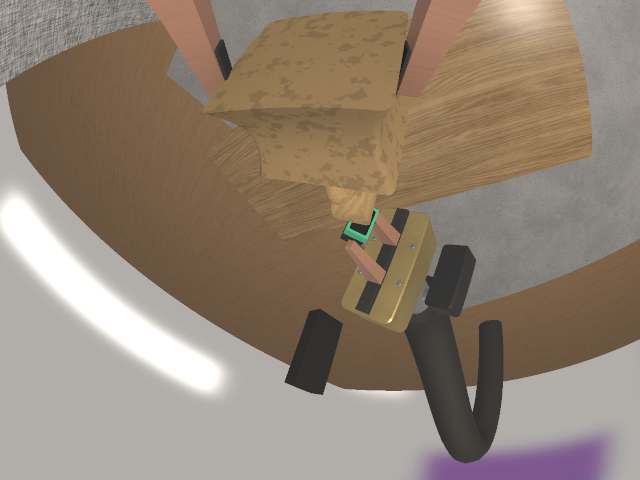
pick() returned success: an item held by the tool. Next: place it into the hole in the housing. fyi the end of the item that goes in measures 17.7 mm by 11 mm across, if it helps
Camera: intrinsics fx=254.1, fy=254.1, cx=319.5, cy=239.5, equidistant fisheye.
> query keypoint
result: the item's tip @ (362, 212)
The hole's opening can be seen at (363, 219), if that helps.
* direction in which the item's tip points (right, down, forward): [0.26, 0.29, 0.92]
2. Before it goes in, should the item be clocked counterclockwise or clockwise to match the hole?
clockwise
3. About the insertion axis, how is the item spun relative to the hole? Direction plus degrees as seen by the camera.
CCW 9°
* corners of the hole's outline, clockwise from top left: (360, 203), (376, 211), (365, 236), (349, 228)
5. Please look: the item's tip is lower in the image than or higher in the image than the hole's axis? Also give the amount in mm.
higher, 0.6 mm
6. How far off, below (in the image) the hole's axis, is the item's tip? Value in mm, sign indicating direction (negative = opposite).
-0.6
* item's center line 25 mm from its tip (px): (357, 192)
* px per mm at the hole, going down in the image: 1.5
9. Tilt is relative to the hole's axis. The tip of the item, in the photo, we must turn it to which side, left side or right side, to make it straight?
left
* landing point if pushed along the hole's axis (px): (357, 218)
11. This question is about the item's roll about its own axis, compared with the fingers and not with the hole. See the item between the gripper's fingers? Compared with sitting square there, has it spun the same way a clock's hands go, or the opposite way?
It has spun the same way as a clock's hands, by 16°.
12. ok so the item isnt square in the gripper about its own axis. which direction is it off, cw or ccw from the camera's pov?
cw
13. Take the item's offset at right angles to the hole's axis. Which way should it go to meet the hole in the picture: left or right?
Right
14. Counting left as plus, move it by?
-3.3 mm
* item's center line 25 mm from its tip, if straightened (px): (373, 195)
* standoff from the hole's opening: 12.2 mm
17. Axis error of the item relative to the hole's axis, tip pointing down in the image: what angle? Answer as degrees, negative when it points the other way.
4
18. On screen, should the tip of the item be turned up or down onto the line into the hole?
up
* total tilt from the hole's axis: 20°
